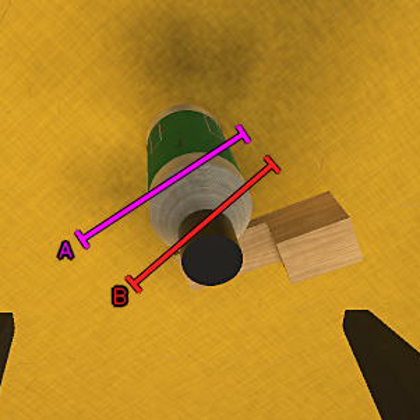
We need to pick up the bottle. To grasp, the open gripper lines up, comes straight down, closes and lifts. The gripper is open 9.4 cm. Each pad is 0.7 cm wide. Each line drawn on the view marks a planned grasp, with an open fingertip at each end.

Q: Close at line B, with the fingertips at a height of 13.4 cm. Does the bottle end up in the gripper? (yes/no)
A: yes
